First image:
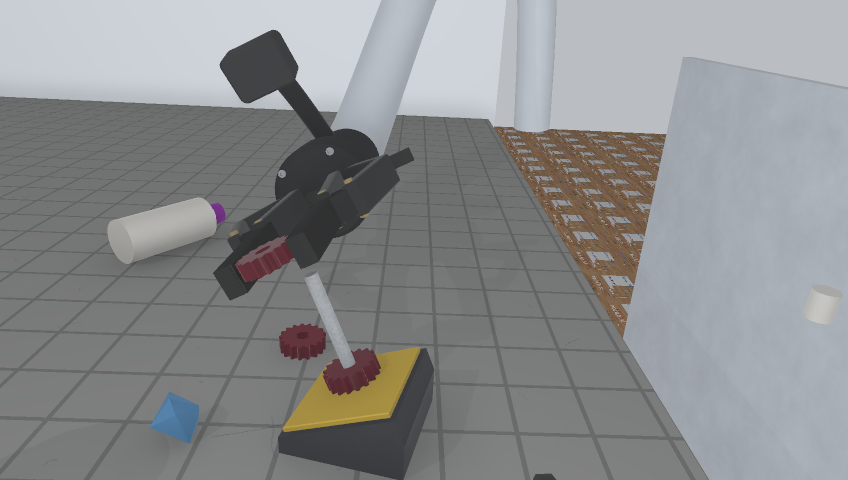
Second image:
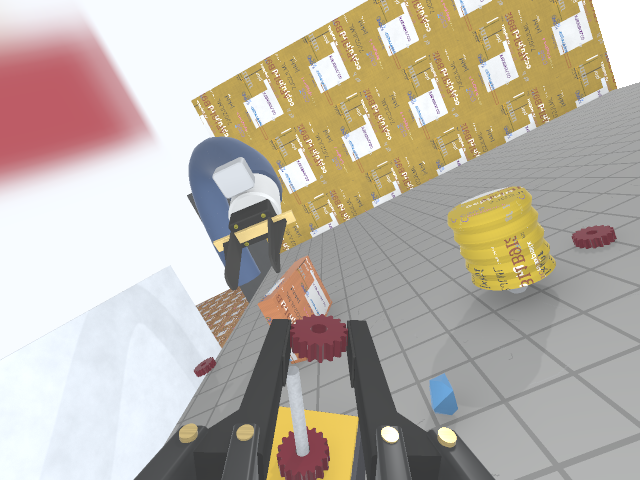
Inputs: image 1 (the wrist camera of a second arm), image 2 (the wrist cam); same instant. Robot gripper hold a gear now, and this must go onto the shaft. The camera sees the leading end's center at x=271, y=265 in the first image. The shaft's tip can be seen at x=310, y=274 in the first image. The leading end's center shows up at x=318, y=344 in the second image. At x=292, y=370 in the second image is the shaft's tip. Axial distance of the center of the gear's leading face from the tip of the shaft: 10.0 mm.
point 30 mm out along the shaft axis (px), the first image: x=283, y=211
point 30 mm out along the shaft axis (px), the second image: x=284, y=311
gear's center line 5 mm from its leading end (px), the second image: x=318, y=334
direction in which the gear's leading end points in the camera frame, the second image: [-0.01, 0.96, 0.27]
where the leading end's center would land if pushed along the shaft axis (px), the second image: x=320, y=362
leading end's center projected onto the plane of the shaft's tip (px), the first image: x=281, y=286
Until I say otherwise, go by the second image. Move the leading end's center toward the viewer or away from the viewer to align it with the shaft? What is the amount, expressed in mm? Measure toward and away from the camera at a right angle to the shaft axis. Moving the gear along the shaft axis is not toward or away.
toward, 2 mm
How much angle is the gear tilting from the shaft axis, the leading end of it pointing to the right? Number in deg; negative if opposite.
-6
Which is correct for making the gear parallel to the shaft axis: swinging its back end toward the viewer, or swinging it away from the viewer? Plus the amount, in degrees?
0°
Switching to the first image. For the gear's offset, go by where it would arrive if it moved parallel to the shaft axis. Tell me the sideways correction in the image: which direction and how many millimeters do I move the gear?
Right, 14 mm
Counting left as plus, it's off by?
14 mm
